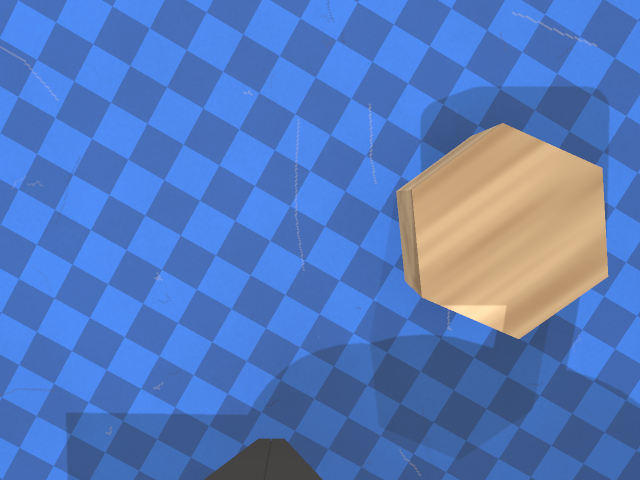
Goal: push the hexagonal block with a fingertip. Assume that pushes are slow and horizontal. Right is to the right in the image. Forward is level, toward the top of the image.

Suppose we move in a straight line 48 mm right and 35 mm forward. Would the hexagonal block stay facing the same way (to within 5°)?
No
